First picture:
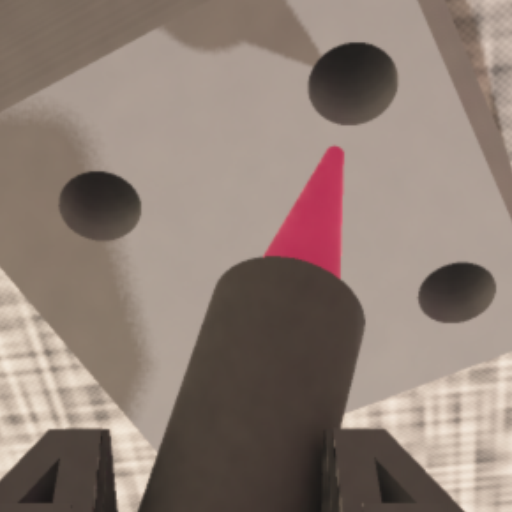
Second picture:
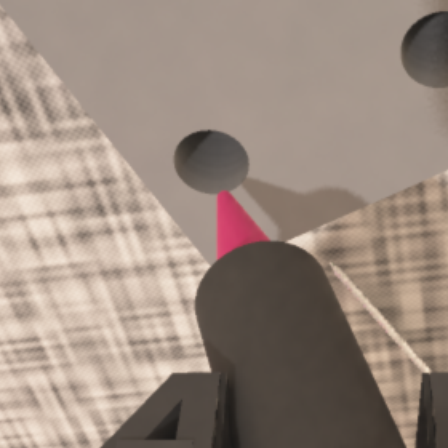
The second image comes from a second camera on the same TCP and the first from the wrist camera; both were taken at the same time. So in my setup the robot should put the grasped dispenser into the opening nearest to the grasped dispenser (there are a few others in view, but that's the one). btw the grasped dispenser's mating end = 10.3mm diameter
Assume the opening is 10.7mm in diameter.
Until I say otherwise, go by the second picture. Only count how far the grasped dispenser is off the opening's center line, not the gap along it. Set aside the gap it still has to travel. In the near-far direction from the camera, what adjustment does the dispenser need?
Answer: Move it farther from the camera.
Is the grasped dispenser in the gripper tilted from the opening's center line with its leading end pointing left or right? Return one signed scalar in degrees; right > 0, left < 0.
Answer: -13
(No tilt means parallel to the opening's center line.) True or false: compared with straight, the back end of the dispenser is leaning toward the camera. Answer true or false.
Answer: true
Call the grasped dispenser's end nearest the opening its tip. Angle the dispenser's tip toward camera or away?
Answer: toward
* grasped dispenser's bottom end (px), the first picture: [335, 153]
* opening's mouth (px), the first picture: [353, 85]
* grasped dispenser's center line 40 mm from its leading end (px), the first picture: [255, 425]
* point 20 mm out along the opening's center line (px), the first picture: [367, 181]
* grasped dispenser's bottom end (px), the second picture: [224, 197]
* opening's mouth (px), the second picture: [211, 163]
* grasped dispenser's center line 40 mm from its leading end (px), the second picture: [290, 376]
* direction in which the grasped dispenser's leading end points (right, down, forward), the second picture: [-0.24, -0.64, 0.73]
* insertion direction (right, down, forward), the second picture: [0.00, -0.75, 0.66]
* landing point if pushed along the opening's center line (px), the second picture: [229, 149]
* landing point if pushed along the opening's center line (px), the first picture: [329, 101]
